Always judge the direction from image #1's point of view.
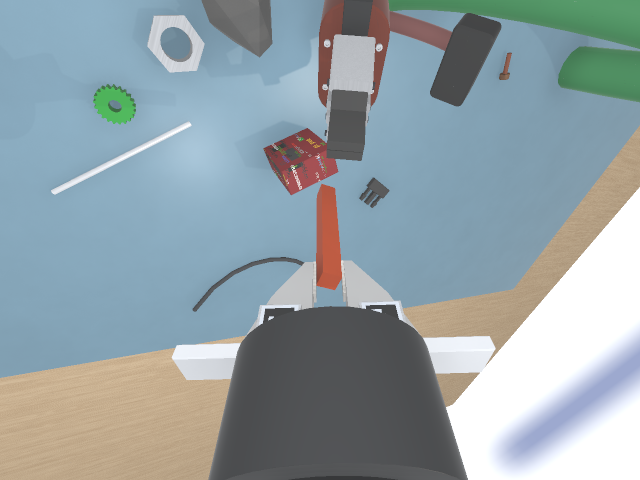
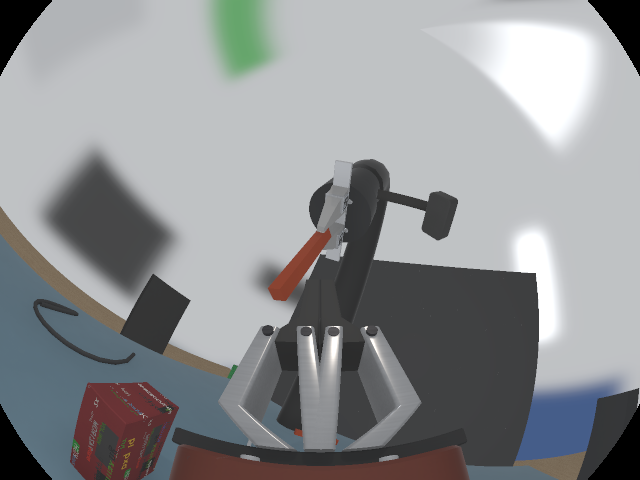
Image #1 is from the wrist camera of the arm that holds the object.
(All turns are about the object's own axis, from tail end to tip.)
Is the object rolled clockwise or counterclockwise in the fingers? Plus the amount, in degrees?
clockwise, 22°
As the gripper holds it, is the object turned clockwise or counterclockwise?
clockwise
